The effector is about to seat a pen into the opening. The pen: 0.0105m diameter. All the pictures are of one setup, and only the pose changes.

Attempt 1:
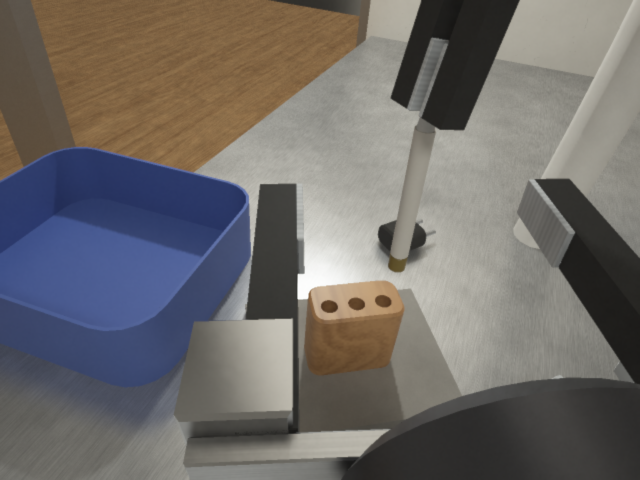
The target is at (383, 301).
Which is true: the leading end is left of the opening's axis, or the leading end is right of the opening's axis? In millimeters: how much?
Right, 3 mm
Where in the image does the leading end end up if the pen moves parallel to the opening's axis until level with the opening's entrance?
(388, 299)
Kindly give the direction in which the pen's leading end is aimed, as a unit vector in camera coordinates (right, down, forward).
[-0.05, 0.79, 0.62]

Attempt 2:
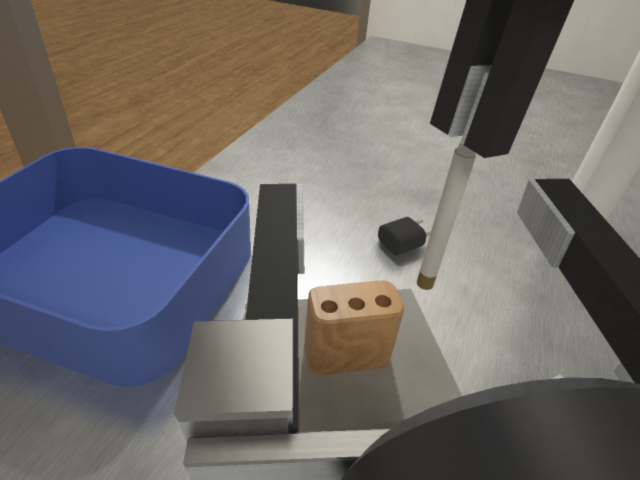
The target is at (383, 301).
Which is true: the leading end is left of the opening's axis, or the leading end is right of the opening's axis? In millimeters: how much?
Right, 22 mm
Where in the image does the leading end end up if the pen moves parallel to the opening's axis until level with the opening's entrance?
(417, 308)
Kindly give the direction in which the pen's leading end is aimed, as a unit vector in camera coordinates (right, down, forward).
[-0.07, 0.77, 0.63]

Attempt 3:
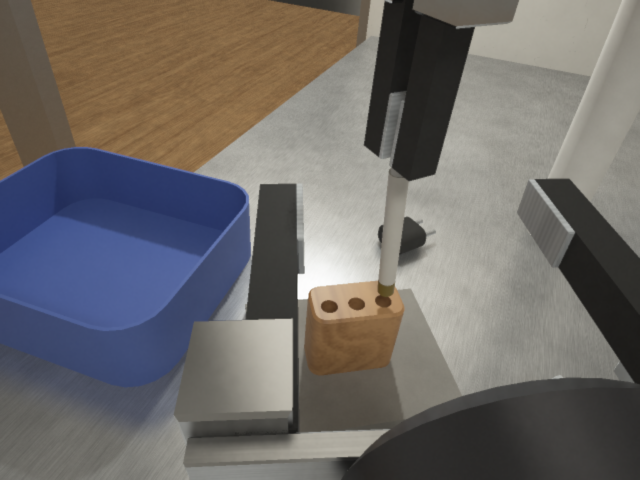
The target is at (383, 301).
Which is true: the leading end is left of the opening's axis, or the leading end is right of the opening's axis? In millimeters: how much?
0 mm
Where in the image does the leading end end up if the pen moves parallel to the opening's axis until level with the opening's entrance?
(383, 301)
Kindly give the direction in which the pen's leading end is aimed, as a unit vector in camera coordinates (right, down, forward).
[0.02, 0.74, 0.68]

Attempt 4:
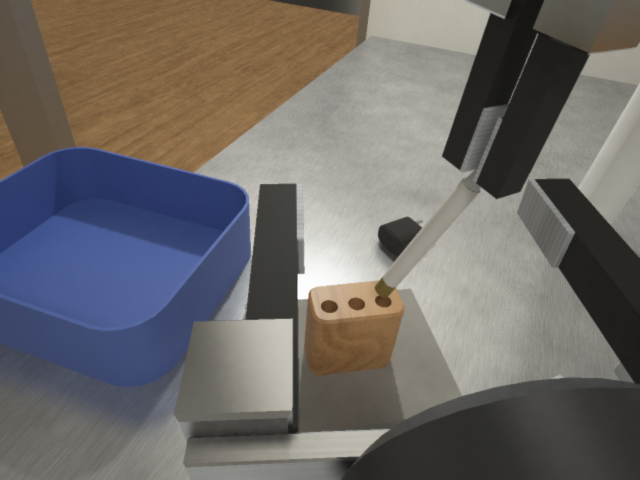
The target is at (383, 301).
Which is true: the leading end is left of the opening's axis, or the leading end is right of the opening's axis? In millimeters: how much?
Left, 2 mm
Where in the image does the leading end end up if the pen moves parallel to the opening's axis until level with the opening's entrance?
(378, 305)
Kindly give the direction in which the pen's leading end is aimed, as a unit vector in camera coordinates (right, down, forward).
[-0.40, 0.65, 0.65]

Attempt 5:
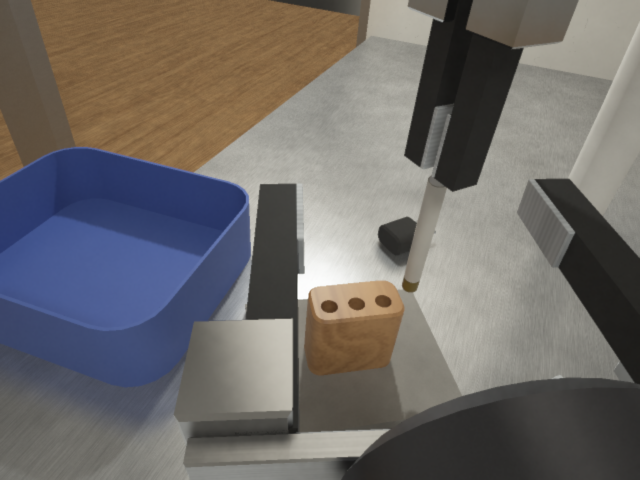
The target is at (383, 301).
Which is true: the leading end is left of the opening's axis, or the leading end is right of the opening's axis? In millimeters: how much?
Right, 14 mm
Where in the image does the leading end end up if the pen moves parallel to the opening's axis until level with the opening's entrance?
(408, 290)
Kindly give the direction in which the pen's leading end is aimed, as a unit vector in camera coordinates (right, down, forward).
[-0.02, 0.68, 0.73]

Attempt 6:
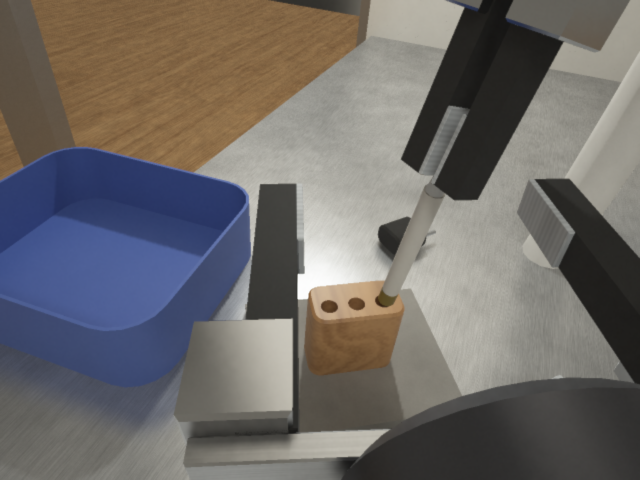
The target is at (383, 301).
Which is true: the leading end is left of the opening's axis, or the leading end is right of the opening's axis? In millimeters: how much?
Right, 2 mm
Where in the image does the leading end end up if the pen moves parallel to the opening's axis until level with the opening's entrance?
(383, 310)
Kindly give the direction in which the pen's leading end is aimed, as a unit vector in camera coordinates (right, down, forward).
[-0.15, 0.67, 0.73]

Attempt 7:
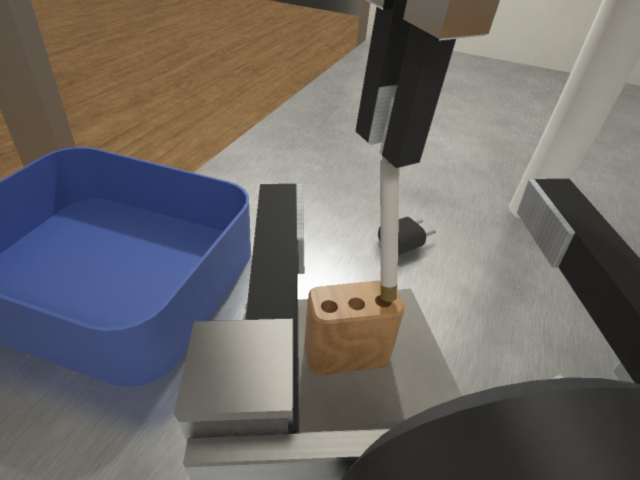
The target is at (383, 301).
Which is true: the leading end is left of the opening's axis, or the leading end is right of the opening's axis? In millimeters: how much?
Right, 3 mm
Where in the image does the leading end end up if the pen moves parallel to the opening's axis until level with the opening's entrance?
(387, 301)
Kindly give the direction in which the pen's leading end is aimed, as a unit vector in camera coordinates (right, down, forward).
[0.06, 0.90, 0.44]

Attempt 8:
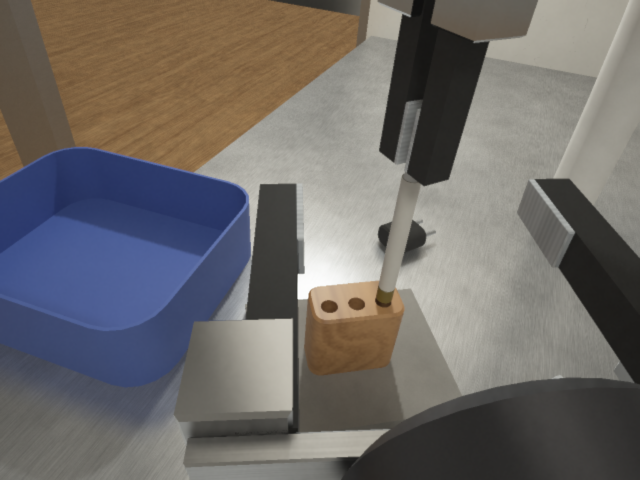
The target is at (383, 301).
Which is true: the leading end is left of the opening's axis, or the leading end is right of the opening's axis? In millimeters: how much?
0 mm
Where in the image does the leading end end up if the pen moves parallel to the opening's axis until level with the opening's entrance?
(383, 301)
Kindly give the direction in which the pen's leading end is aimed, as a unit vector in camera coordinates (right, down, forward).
[-0.07, 0.77, 0.63]
